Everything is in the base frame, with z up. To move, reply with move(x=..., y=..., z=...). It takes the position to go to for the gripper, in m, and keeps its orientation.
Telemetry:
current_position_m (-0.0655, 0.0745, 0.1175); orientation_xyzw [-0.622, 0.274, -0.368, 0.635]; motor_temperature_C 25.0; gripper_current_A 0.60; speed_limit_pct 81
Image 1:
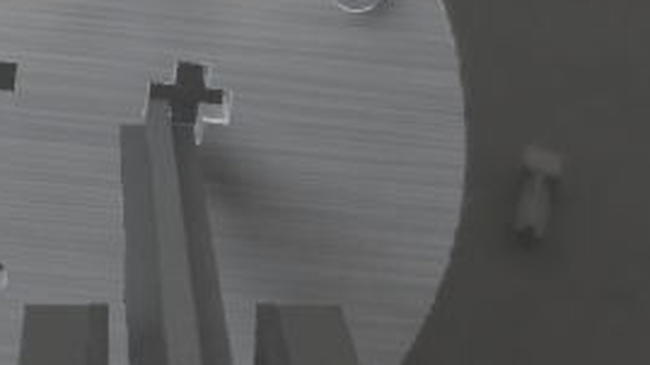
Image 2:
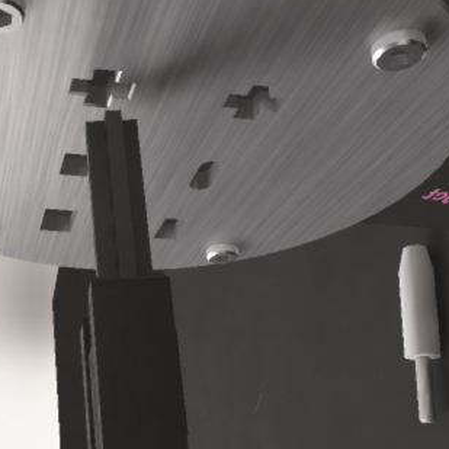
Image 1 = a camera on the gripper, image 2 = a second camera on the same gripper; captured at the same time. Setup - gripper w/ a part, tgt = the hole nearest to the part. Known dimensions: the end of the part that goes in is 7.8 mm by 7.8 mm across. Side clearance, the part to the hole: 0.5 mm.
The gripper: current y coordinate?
0.0745 m
